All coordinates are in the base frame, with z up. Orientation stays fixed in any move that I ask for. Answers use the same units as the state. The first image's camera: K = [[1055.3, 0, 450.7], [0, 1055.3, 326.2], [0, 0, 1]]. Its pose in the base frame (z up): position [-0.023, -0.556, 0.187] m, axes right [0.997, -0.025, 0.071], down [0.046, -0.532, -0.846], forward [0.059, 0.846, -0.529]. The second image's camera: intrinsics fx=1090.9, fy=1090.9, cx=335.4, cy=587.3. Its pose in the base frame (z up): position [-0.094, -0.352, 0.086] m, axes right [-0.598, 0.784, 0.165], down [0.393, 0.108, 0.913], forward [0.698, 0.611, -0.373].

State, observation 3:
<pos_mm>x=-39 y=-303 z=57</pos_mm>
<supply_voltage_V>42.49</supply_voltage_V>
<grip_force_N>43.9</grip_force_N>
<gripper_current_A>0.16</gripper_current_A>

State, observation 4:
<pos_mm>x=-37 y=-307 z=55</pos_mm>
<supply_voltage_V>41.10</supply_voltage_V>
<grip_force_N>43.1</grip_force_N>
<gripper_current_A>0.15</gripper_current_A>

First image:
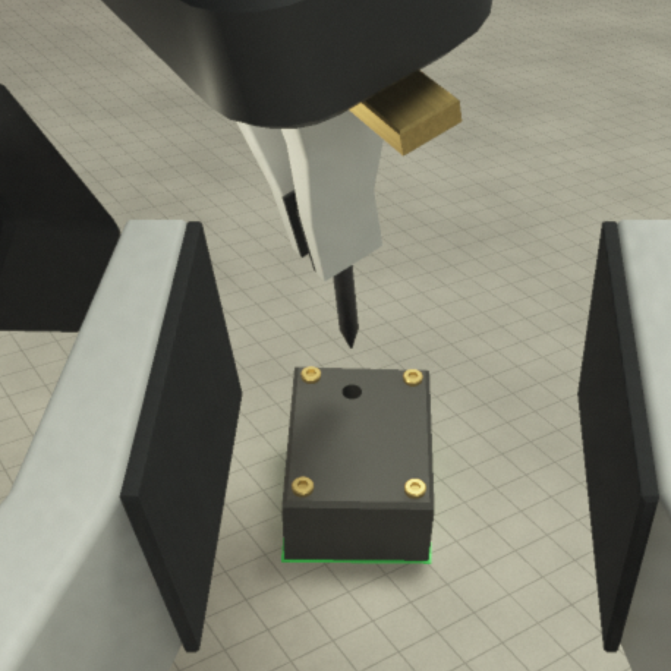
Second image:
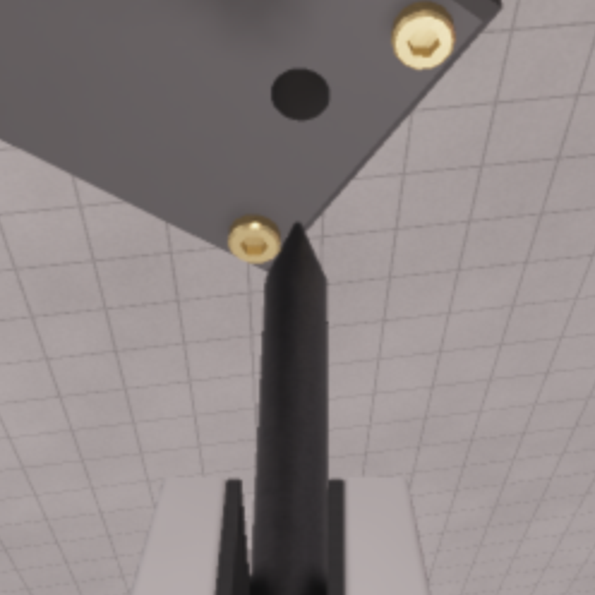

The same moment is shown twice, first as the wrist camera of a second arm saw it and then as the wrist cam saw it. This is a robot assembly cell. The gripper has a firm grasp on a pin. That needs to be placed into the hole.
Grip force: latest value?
43.1 N
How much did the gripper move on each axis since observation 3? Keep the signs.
x=2 y=-4 z=-2
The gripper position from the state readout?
x=-37 y=-307 z=55
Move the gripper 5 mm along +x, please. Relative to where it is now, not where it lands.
x=5 y=0 z=0
